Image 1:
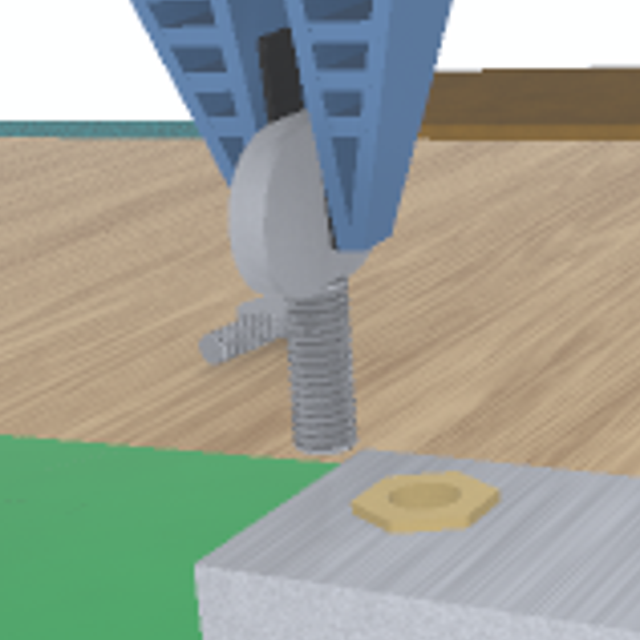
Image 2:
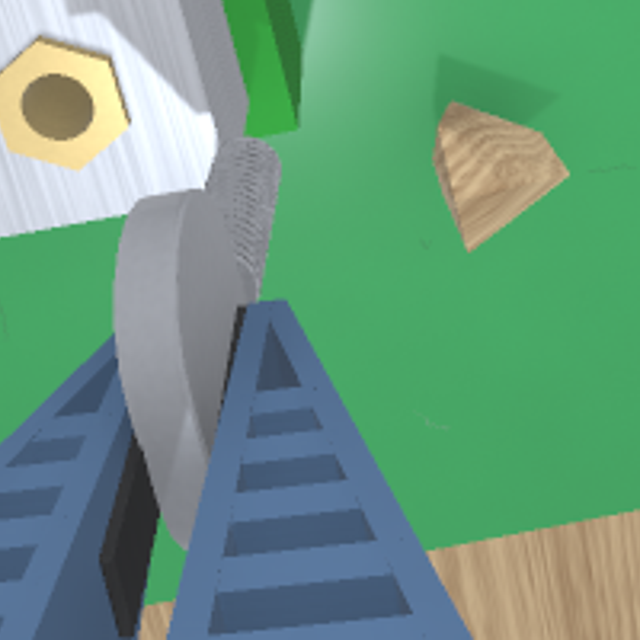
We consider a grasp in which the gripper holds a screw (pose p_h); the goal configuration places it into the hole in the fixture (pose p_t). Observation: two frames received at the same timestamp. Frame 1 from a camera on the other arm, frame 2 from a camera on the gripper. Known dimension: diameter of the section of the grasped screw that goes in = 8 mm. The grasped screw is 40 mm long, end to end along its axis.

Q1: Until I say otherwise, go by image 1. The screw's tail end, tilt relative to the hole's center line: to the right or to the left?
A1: right
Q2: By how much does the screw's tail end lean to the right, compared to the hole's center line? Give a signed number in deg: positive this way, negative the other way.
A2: 1.6
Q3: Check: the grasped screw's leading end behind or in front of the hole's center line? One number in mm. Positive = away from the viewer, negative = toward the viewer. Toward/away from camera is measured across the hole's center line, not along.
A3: 19.2
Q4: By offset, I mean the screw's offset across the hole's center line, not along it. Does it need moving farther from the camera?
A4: No.
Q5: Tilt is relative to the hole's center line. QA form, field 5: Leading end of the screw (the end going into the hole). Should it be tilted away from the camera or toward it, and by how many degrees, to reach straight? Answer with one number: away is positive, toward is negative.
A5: -2.4°
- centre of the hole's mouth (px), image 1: (424, 495)
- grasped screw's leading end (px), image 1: (325, 444)
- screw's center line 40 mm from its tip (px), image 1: (304, 118)
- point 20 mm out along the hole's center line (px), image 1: (411, 322)
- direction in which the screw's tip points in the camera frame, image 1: [0.08, 0.94, 0.34]
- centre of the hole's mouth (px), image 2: (57, 107)
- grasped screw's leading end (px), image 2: (247, 166)
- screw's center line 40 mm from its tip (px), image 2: (176, 457)
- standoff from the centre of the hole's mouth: 0.3 mm
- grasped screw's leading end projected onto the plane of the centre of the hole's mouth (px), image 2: (247, 164)
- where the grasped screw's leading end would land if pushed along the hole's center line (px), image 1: (326, 446)
